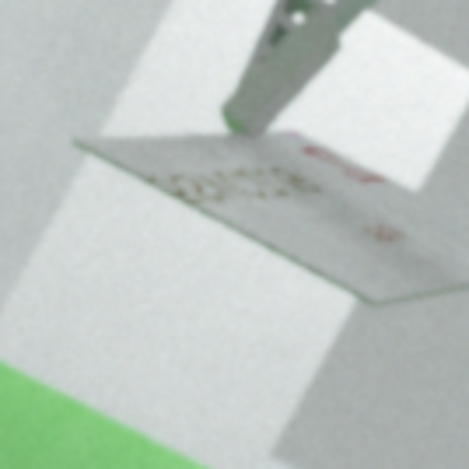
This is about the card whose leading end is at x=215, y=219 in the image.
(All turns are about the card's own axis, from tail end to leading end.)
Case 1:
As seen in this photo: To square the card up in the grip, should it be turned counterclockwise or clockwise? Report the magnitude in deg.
clockwise, 10°
